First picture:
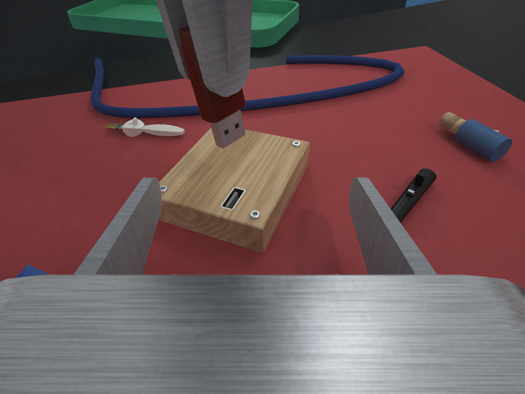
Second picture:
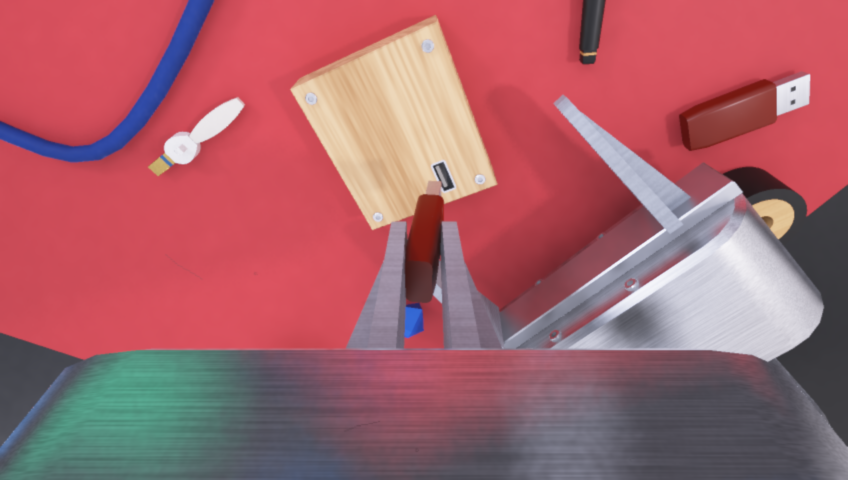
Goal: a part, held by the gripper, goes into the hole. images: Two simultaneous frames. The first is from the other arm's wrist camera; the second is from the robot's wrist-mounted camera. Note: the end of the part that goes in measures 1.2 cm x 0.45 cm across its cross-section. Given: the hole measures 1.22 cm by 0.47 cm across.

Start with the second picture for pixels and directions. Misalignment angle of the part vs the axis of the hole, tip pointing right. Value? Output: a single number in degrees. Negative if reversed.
7.0
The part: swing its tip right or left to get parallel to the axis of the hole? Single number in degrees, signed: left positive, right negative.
7.0
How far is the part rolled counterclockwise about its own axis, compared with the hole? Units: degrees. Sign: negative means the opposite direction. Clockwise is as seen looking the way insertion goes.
-23.0
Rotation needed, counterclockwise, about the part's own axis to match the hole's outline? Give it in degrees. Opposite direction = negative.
23.0
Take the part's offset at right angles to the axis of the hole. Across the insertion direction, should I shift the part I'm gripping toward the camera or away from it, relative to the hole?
I should shift it away from the camera.
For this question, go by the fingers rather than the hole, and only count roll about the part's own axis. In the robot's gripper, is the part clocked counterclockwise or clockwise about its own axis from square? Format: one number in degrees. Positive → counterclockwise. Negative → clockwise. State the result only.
0.2
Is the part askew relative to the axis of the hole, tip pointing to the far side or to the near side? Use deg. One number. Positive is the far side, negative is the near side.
-3.0
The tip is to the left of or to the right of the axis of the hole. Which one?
left
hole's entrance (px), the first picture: [233, 198]
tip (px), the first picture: [231, 140]
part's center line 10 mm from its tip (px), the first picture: [225, 117]
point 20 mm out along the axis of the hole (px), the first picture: [228, 160]
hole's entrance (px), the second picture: [443, 176]
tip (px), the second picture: [434, 195]
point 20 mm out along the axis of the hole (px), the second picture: [445, 202]
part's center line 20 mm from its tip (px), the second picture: [428, 231]
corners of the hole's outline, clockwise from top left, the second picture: [432, 165], [443, 161], [454, 187], [443, 191]
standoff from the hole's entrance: 25.0 mm
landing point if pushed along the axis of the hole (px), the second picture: [433, 164]
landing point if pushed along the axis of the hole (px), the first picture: [236, 188]
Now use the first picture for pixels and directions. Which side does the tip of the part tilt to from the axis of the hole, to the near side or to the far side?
near side
